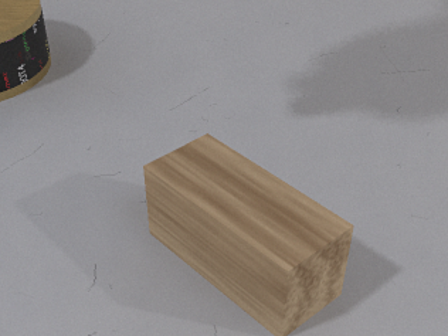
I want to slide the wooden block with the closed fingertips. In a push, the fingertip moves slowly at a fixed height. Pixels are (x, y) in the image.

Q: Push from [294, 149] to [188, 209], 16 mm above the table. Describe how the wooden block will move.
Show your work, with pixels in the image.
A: In the image, it goes mostly left.
The center of mass is at [241, 229].
The push's line passes above the center of mass.
Pushing left, above the center of mass, turns it counterclockwise.
Answer: It slides, and turns counterclockwise by about 40° (seen from above).
